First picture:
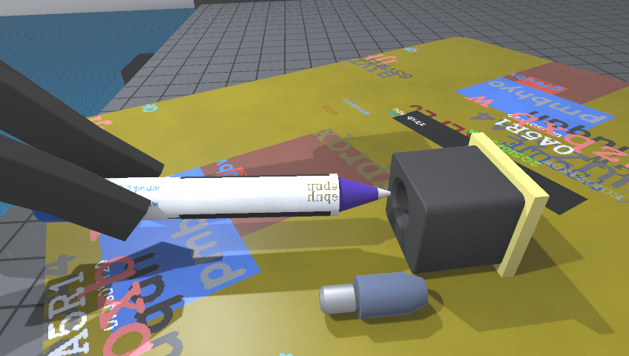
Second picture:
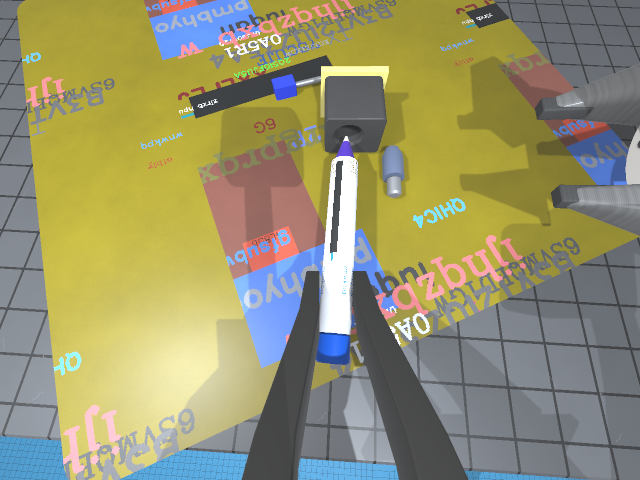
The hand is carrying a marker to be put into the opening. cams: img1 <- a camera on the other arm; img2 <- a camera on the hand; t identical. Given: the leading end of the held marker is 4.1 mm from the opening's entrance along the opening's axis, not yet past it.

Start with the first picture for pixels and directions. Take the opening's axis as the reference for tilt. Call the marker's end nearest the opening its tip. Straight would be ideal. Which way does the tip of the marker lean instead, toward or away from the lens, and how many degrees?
Toward the lens, 3°
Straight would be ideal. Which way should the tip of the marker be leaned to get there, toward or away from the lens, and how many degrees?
Away from the lens, 3°
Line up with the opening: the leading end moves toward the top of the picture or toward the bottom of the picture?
down
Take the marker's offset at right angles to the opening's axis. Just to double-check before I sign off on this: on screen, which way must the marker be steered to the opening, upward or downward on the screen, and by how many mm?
Downward, 4 mm
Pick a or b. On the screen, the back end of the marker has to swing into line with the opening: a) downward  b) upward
a
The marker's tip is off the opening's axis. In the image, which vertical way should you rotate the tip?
Up
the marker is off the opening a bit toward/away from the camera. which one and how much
toward, 1 mm
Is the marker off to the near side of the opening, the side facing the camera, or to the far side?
near
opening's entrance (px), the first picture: [399, 202]
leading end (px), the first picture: [390, 193]
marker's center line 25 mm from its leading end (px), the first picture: [331, 194]
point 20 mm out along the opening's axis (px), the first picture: [353, 207]
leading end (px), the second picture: [346, 136]
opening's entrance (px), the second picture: [348, 136]
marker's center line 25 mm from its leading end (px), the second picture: [344, 167]
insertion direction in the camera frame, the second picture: [0.00, -0.95, 0.32]
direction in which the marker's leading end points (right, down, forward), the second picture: [0.08, -0.93, 0.35]
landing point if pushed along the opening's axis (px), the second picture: [346, 132]
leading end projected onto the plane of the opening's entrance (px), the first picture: [399, 192]
